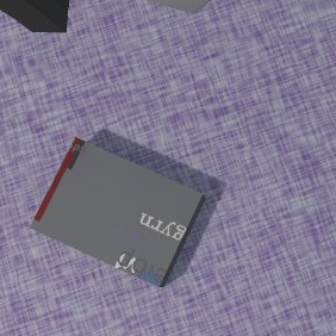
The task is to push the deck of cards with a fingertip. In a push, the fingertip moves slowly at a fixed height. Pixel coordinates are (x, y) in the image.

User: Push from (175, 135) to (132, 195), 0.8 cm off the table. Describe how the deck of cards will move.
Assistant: It slides along with almost no turn.
